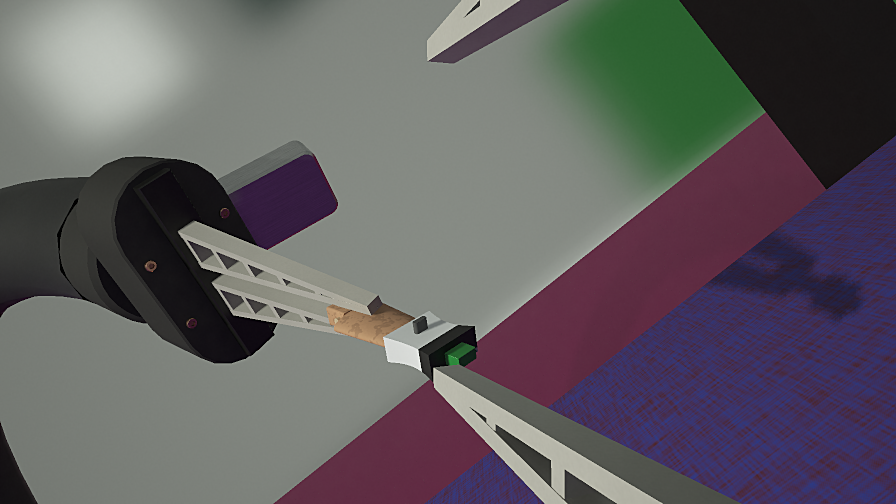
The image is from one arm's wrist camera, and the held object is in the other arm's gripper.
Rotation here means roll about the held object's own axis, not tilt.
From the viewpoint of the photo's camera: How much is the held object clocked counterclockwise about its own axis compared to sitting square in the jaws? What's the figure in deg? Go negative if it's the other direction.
-16

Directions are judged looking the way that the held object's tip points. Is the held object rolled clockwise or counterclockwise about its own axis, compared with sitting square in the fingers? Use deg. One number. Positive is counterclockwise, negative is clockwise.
16

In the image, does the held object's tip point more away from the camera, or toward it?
toward

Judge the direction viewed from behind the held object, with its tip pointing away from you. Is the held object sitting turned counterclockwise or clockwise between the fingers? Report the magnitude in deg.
counterclockwise, 16°
